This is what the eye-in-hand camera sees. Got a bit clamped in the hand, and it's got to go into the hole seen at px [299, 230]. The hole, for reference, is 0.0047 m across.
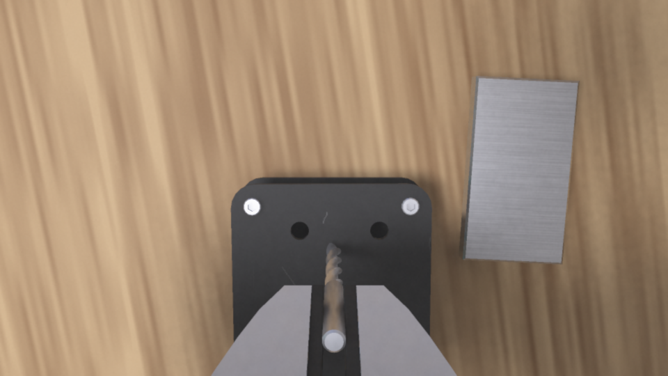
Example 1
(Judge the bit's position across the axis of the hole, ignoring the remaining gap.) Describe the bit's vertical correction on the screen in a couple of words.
Move it up
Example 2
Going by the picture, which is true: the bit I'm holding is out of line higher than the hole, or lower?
lower
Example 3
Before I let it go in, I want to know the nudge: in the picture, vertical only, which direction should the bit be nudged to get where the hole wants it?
Up
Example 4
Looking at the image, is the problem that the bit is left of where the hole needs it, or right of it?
It's right of it.
